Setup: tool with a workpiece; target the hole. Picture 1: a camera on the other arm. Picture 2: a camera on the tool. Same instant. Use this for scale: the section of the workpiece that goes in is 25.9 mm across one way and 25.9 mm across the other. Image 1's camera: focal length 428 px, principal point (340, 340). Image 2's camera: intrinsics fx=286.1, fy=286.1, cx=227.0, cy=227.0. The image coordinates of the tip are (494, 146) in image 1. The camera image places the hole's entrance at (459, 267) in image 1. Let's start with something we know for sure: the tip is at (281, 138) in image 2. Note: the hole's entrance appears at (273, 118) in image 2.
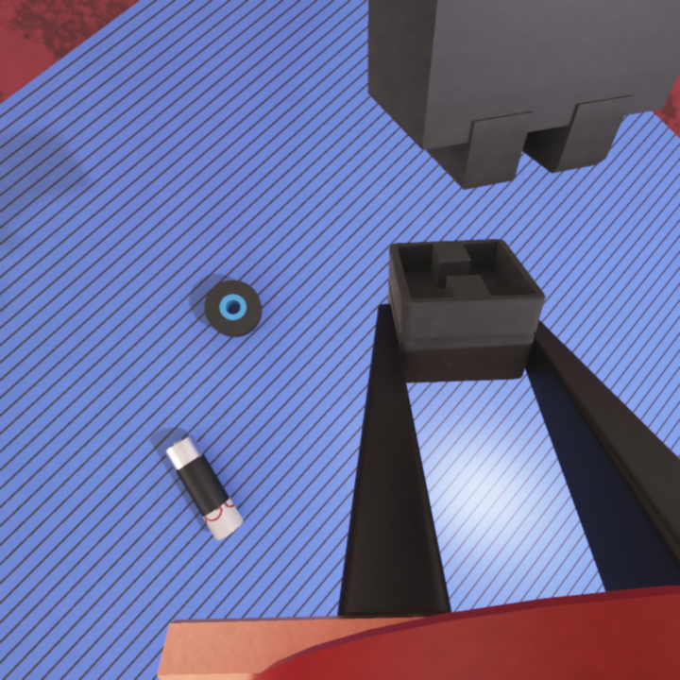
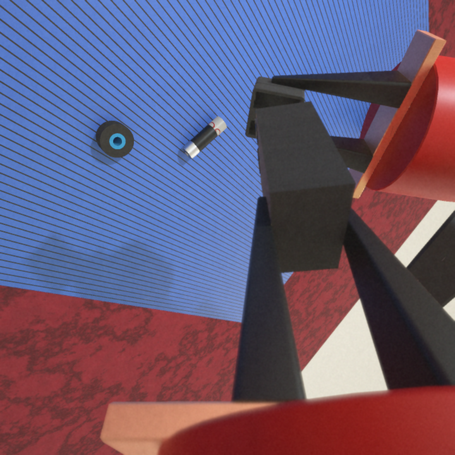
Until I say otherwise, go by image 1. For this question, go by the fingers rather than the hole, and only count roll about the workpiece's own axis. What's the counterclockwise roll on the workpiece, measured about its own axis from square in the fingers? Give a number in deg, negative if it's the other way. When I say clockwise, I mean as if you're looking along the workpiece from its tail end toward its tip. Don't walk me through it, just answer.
+7

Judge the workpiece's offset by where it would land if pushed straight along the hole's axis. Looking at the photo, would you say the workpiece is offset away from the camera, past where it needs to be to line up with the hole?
No

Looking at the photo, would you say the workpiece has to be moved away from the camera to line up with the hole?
Yes

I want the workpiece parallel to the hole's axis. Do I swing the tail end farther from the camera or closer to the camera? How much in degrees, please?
10° farther

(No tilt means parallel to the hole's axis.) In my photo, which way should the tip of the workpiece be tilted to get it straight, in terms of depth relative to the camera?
Toward the camera

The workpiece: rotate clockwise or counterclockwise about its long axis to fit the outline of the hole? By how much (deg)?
15° clockwise

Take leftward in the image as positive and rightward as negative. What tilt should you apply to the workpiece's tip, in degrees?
-3°

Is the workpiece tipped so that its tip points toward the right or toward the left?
Its tip points toward the left.

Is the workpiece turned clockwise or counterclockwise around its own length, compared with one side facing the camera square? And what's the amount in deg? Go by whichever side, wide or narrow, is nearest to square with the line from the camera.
35° counterclockwise

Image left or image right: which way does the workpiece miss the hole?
Image right
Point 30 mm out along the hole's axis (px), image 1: (479, 125)
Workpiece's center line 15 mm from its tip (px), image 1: (515, 50)
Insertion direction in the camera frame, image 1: [0.04, 0.80, 0.60]
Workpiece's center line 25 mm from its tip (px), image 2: (288, 164)
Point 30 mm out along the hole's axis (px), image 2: (269, 141)
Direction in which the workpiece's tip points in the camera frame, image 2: [0.00, -0.70, 0.72]
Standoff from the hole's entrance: 27.5 mm
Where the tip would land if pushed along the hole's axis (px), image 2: (283, 117)
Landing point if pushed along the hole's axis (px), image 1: (472, 279)

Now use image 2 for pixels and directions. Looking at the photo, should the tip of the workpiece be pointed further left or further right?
It should be pointed further right.
